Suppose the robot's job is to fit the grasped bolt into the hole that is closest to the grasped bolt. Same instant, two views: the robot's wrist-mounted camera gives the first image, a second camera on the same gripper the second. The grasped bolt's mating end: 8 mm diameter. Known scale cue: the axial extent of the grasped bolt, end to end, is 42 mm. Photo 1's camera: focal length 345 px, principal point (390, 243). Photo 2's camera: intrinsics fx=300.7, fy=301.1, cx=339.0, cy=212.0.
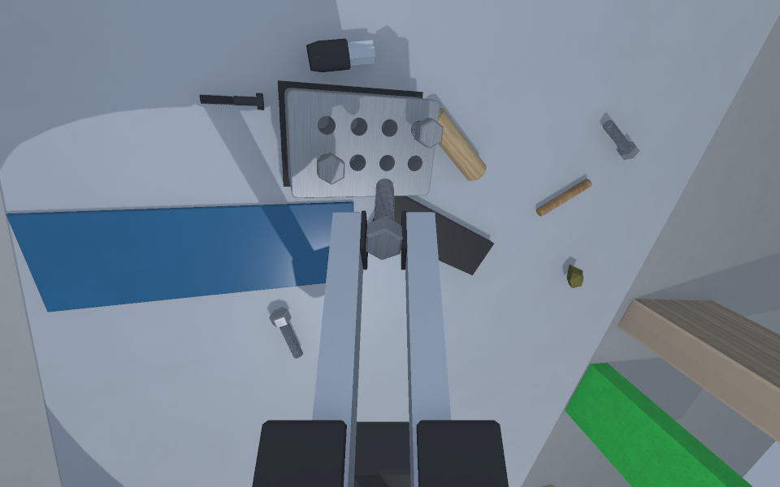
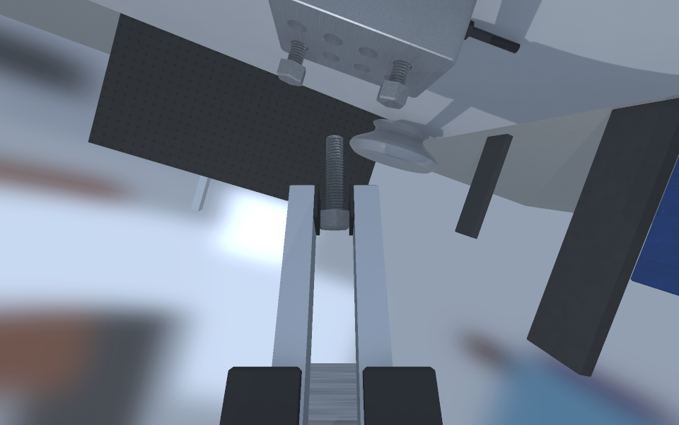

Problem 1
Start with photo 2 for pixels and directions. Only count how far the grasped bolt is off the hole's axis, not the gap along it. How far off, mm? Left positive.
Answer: 3.0 mm
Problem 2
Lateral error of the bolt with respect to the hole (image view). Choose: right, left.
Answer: Left
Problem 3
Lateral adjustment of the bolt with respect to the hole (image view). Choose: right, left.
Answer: Right
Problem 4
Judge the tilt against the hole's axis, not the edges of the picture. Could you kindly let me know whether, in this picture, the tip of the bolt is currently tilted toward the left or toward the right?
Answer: The tip is tilted toward the left.
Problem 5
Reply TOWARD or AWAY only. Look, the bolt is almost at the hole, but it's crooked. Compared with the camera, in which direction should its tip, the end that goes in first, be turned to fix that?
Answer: TOWARD
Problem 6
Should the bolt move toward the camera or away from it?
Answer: away
